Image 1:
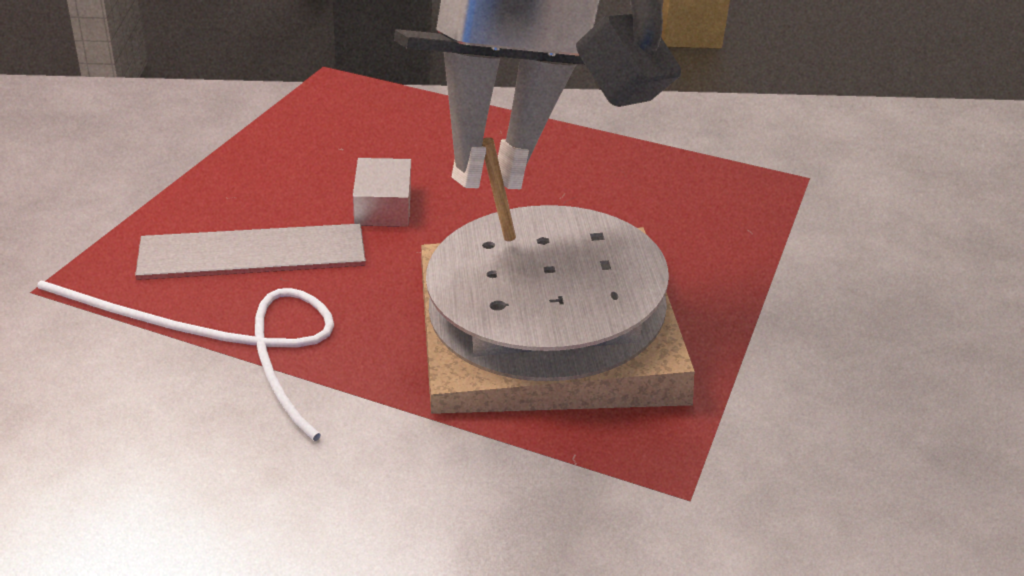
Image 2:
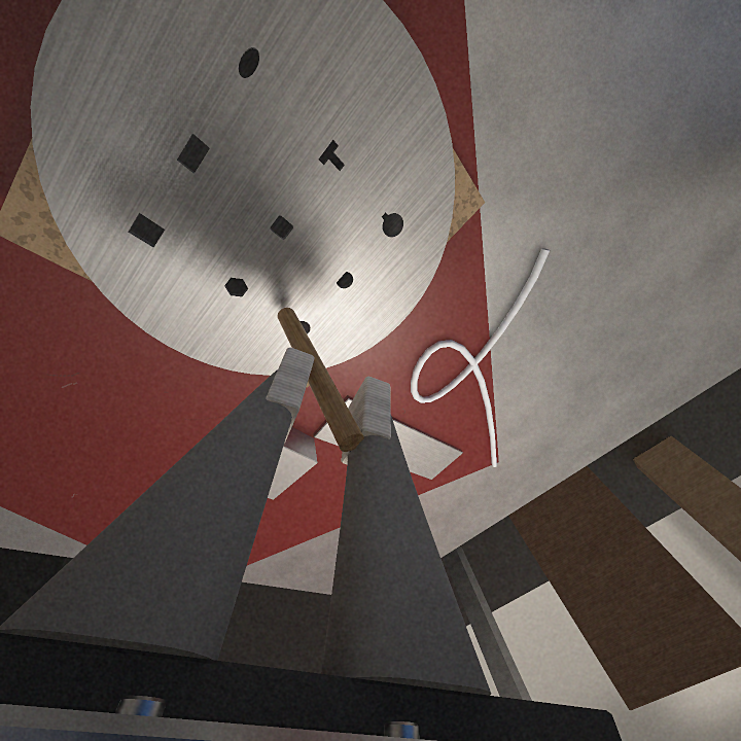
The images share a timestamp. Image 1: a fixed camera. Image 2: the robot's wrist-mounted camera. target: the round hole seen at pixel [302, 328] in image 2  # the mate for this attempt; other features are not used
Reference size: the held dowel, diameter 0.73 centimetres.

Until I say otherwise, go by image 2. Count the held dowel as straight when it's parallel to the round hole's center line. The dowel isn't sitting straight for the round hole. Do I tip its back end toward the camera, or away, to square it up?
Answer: Toward

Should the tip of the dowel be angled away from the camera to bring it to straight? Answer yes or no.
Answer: yes

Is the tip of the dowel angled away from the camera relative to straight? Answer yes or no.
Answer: no

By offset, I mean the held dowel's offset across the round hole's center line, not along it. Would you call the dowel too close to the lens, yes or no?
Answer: Yes

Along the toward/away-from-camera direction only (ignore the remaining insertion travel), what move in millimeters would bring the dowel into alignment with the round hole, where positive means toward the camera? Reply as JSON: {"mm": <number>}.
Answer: {"mm": -11.9}

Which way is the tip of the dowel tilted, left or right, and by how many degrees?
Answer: Left, 9 degrees

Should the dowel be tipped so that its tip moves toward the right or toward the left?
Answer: Its tip should move toward the right.

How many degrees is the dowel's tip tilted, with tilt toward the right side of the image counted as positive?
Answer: -9°

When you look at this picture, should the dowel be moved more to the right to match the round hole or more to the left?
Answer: right
